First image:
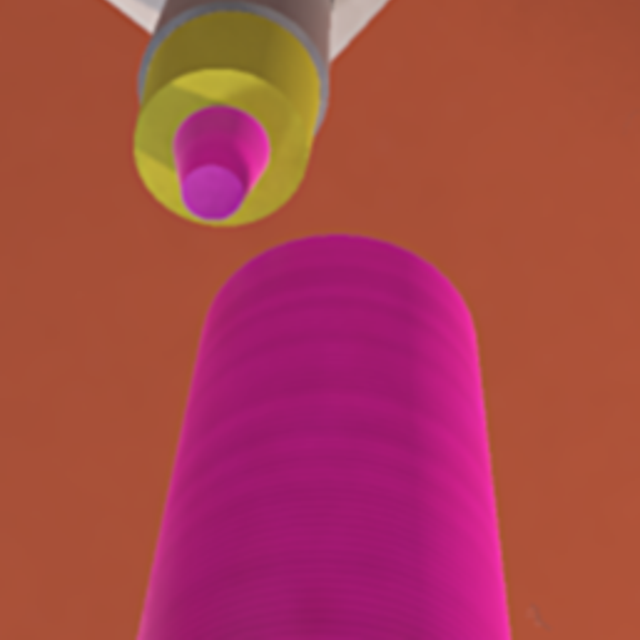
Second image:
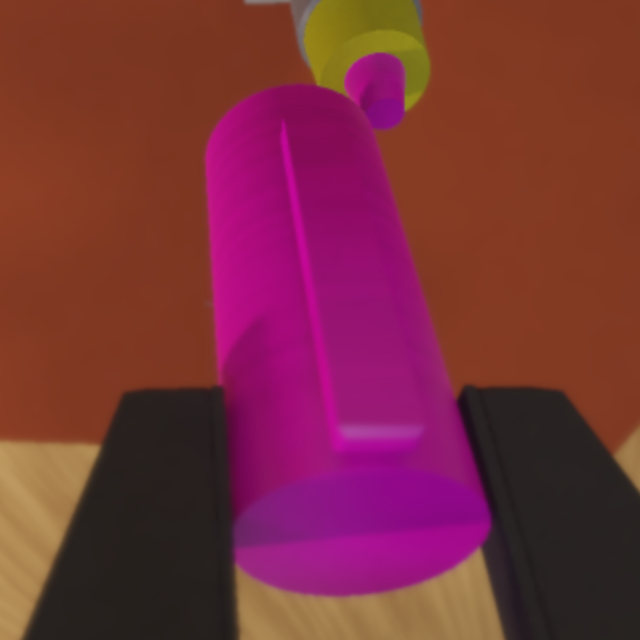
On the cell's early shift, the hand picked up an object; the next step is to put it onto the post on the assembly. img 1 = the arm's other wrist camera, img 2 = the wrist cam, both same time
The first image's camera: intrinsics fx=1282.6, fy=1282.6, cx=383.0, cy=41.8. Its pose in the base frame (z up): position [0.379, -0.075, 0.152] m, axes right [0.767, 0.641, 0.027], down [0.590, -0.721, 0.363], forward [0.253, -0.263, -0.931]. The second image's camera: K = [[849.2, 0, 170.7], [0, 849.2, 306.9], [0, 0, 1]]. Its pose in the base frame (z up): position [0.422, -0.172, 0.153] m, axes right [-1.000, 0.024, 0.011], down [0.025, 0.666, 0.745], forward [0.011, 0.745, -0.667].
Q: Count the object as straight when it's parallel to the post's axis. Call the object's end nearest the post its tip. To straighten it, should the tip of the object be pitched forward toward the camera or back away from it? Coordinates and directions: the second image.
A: The tip should be pitched forward toward the camera.
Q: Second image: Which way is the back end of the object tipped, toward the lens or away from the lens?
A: Toward the lens
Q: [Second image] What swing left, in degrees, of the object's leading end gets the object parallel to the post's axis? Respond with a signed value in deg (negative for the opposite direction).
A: -1
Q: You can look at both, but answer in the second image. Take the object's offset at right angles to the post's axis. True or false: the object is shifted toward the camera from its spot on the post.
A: True
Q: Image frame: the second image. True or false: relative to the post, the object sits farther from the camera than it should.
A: False
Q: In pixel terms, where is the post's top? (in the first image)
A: x=212, y=193
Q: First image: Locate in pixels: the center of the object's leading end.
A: x=338, y=349
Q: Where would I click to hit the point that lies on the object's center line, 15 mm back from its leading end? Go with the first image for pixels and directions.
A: x=331, y=515
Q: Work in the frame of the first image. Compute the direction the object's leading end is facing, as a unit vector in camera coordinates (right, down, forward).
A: [0.00, -0.39, 0.92]
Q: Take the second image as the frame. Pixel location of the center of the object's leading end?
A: x=289, y=157
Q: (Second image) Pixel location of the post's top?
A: x=385, y=114
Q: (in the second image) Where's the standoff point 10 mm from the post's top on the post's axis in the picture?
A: x=402, y=170
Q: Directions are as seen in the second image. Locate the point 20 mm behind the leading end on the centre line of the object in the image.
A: x=312, y=287
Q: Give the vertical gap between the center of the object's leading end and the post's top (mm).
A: 8
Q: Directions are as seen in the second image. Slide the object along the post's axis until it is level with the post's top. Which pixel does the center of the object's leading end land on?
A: x=282, y=114
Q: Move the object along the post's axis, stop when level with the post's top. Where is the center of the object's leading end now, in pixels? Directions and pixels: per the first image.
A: x=339, y=287
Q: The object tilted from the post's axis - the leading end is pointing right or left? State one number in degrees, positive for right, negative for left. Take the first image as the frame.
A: 1
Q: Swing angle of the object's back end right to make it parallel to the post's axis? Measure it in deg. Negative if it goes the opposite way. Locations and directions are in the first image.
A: 1
